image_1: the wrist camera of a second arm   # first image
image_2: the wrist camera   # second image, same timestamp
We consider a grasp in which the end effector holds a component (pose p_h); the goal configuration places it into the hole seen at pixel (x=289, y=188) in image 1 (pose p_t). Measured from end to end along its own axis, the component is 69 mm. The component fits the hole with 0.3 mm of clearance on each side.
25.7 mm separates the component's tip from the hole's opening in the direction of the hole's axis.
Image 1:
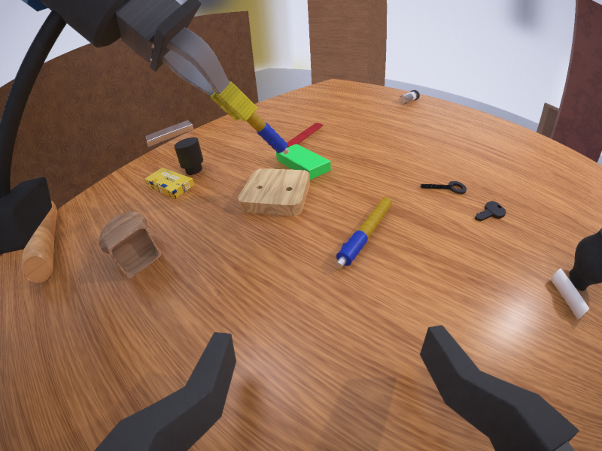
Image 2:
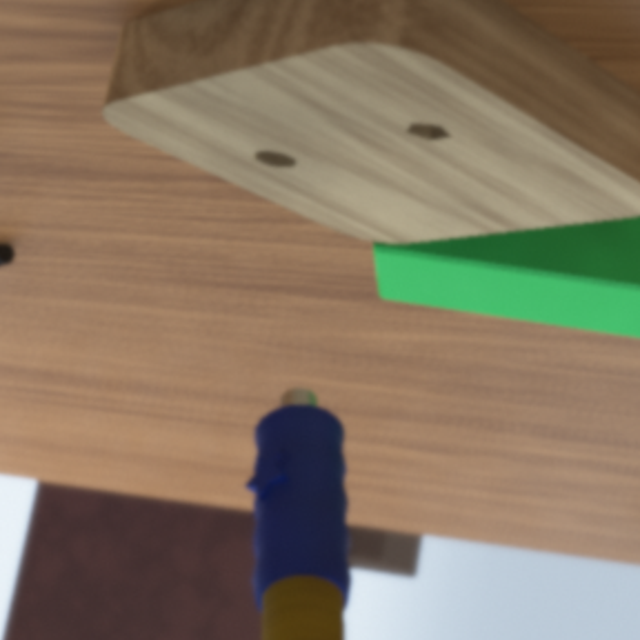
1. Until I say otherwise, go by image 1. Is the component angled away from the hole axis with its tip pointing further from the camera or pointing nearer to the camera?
further
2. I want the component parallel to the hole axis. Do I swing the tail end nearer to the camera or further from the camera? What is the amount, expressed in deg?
further, 7.9°
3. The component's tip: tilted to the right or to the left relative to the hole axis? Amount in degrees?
right, 34.0°
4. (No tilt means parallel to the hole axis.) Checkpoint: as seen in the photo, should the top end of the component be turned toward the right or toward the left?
right
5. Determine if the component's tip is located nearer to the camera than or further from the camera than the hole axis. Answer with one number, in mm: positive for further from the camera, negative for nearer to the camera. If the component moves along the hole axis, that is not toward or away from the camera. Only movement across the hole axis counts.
+9
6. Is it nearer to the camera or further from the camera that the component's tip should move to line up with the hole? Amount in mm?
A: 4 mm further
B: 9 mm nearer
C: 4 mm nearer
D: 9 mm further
B
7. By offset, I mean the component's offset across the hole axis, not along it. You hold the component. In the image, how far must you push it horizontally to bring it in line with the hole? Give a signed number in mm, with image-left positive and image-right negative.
+1 mm
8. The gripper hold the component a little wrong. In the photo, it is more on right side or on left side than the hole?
Right side
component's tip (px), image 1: [286, 152]
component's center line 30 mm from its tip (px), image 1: [258, 124]
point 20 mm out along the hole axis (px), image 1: [286, 165]
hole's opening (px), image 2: [275, 159]
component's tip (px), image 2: [298, 400]
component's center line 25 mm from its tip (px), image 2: [302, 583]
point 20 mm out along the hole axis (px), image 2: [242, 329]
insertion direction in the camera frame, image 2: [0.17, -0.95, 0.26]
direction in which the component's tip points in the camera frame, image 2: [-0.02, -0.67, 0.75]
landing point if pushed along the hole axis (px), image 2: [338, 184]
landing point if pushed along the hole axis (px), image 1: [289, 182]
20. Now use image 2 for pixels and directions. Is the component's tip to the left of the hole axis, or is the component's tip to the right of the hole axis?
right
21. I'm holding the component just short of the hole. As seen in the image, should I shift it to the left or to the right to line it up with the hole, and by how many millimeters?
To the left, 8 mm
